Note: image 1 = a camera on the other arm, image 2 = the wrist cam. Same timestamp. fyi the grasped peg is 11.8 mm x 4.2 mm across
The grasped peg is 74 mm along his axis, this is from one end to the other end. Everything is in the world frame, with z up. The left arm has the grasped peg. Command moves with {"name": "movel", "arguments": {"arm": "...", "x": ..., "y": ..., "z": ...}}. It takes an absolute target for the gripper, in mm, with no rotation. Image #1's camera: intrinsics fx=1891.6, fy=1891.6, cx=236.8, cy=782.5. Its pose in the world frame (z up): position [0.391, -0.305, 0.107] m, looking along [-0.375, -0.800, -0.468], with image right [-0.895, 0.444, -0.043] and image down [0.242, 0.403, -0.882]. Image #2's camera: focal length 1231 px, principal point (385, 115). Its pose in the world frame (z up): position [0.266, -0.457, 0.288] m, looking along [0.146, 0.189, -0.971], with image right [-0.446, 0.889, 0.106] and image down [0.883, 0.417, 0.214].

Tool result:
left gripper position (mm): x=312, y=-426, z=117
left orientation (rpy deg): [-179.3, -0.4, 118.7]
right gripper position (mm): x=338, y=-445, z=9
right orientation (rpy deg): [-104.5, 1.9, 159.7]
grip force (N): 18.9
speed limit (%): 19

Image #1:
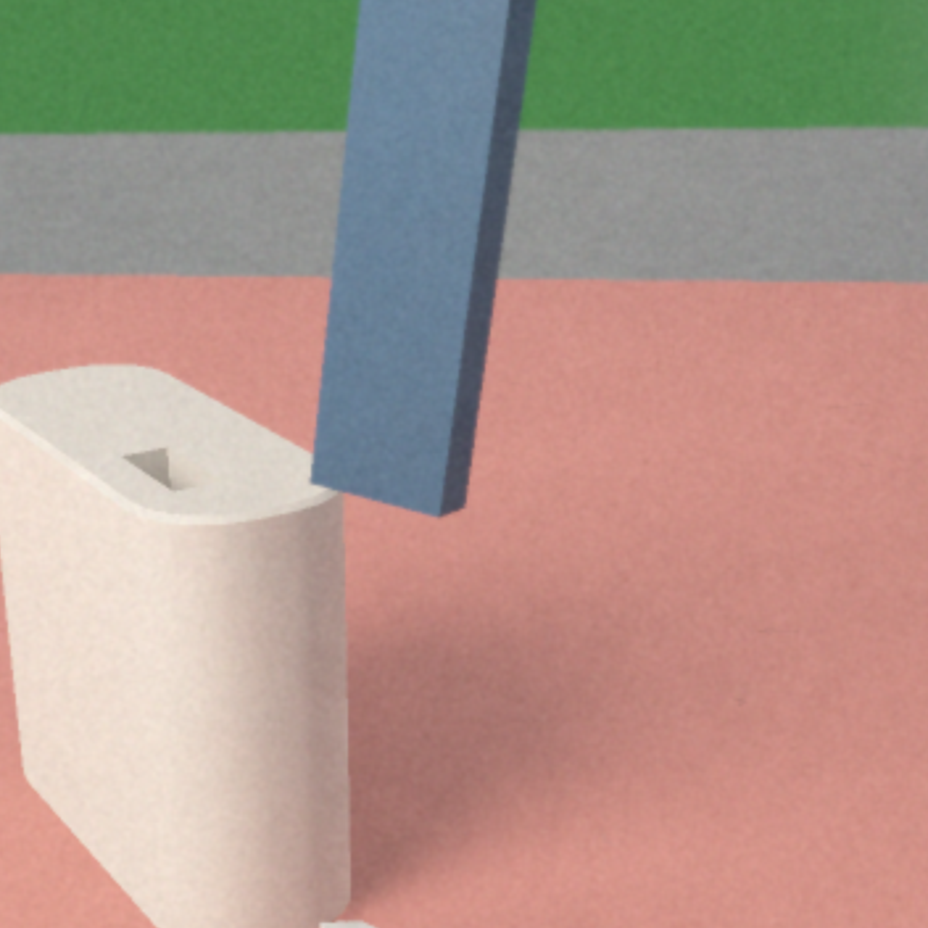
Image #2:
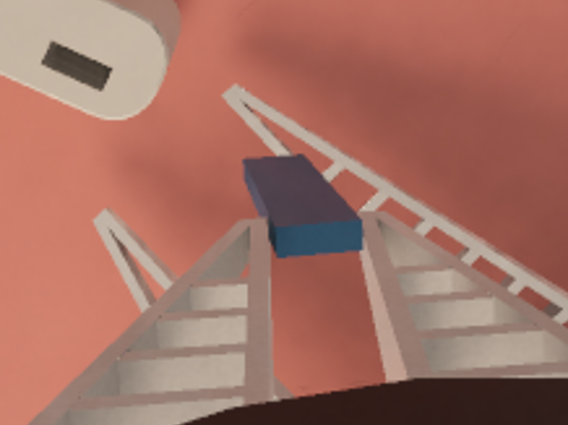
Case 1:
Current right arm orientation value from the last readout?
[-104.5, 1.9, 159.7]
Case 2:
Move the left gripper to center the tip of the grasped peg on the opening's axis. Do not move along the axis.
{"name": "movel", "arguments": {"arm": "left", "x": 312, "y": -468, "z": 117}}
